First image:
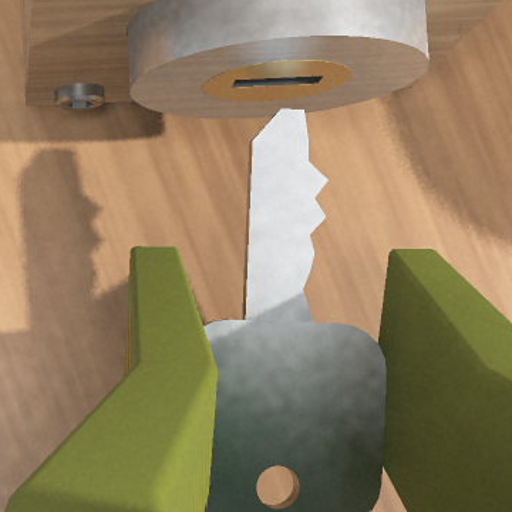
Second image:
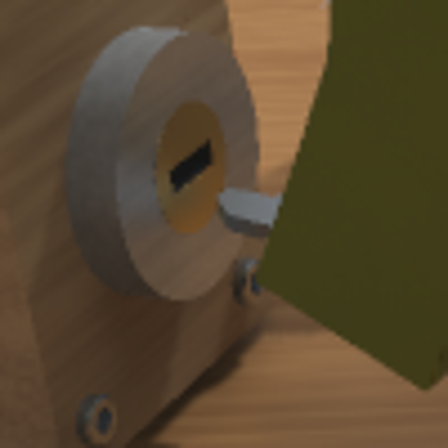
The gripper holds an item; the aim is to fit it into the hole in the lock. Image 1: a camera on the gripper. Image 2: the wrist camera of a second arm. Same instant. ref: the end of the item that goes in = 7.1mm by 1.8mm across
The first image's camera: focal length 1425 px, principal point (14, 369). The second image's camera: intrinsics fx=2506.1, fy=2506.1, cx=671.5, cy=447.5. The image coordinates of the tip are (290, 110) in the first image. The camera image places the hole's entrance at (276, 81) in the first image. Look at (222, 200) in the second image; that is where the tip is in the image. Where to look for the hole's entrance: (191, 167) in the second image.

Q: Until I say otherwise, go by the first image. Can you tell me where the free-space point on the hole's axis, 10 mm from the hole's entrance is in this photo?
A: (283, 191)

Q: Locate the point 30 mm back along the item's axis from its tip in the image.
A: (277, 433)

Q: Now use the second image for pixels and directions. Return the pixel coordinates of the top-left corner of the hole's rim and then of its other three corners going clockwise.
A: (168, 171), (209, 139), (213, 163), (173, 195)

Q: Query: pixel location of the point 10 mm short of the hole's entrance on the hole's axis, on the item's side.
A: (281, 176)

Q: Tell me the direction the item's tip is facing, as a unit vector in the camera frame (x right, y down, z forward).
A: [-0.90, -0.26, 0.34]

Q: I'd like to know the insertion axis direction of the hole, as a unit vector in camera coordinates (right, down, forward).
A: [-0.93, -0.12, 0.34]

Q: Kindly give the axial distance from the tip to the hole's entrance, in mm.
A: 1.6 mm

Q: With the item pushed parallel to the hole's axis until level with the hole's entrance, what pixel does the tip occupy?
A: (208, 199)

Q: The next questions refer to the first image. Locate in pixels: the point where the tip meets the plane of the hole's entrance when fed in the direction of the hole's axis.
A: (289, 93)

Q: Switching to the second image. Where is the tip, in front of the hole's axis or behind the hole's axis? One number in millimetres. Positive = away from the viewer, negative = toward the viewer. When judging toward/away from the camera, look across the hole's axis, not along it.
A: 3.8

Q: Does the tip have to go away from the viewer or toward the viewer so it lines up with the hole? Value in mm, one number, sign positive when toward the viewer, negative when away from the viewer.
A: 3.8

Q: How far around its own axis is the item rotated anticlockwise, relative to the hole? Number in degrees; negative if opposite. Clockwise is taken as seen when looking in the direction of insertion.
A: 0

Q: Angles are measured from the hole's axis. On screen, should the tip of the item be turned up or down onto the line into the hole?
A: down

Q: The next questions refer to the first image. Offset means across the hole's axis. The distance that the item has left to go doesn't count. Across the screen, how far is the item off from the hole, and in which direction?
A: 1.1 mm to the right

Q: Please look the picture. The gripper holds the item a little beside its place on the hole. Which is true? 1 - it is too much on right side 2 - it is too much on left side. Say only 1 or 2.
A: 1
